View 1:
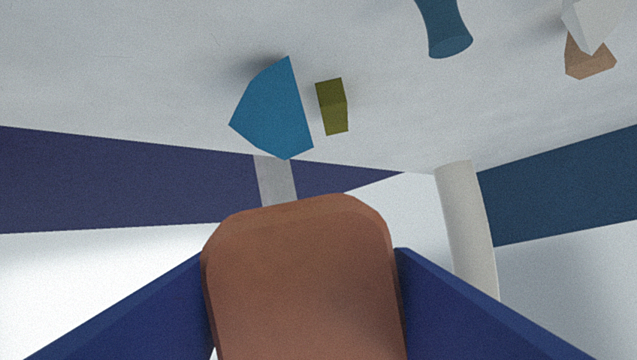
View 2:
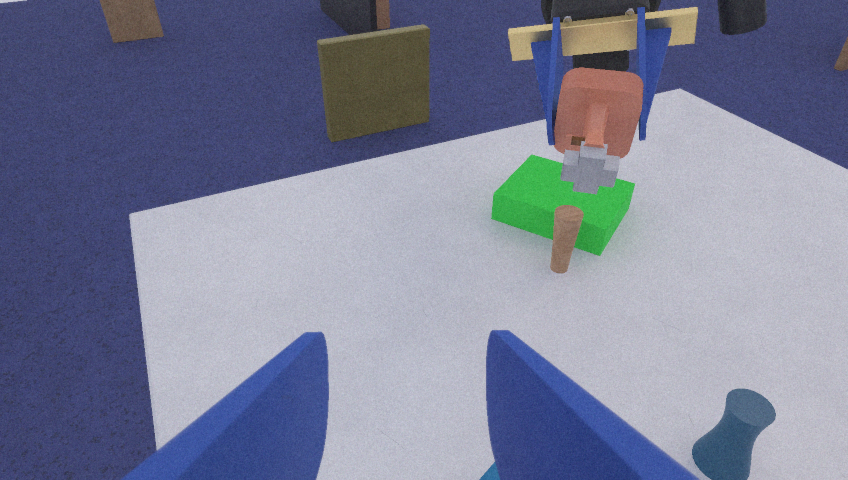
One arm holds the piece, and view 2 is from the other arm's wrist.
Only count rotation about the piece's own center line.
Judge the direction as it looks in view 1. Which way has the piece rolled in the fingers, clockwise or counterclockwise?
counterclockwise

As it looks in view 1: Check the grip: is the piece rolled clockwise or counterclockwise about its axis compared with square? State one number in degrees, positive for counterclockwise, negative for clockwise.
11

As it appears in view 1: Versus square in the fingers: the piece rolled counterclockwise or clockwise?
counterclockwise

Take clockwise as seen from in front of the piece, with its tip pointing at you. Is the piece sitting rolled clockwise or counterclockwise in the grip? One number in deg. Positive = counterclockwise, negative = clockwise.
-11
